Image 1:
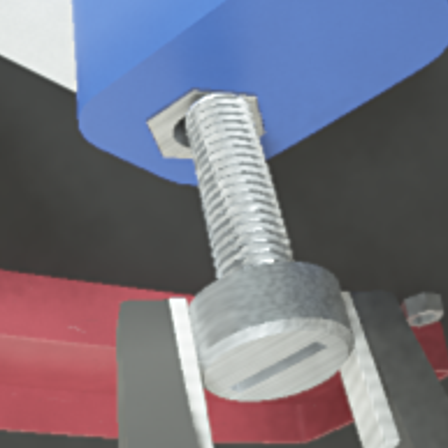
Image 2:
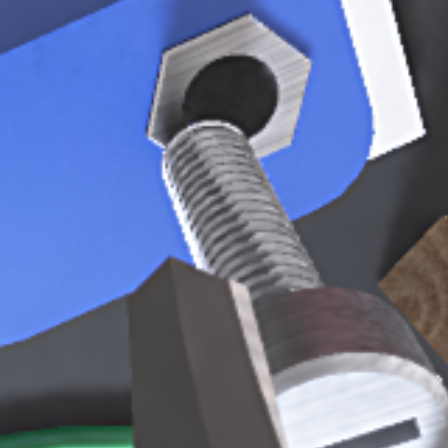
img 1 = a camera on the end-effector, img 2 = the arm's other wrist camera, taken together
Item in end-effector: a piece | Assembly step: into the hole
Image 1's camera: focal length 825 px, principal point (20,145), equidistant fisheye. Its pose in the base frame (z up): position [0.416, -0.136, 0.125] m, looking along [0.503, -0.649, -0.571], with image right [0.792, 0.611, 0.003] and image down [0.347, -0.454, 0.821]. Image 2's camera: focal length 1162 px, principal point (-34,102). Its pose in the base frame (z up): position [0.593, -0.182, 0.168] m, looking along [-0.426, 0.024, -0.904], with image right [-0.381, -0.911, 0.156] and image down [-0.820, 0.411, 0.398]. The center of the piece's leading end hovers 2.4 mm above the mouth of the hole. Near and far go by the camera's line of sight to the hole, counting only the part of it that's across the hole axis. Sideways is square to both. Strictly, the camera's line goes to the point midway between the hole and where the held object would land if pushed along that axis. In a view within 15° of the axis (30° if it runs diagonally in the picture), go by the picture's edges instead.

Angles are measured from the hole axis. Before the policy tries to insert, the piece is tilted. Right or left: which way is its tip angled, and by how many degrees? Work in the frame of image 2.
Right, 8 degrees
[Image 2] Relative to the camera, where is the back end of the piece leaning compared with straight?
Away from the camera
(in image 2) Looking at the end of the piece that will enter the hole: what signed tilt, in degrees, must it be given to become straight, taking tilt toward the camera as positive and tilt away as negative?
-2°
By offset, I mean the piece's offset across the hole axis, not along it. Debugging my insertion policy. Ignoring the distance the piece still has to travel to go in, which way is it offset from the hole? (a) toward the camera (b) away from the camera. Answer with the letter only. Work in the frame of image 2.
b
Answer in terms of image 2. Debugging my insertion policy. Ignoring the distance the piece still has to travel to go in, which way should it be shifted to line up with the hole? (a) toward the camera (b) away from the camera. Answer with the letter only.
a
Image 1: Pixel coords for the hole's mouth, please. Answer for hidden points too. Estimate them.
(207,129)
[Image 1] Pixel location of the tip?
(217,115)
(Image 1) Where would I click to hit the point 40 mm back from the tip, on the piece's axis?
(264,310)
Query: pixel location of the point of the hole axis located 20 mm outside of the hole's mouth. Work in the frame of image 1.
(222,224)
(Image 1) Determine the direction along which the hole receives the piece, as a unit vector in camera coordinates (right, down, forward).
[0.00, -0.82, 0.57]
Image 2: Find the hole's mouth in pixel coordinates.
(230,101)
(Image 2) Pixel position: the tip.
(205,157)
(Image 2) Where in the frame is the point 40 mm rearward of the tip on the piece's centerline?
(303,379)
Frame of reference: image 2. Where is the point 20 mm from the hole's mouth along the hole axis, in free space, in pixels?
(294,171)
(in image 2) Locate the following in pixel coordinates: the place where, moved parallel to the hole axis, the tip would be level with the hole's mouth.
(198,148)
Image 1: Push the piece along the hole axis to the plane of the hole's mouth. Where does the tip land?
(215,104)
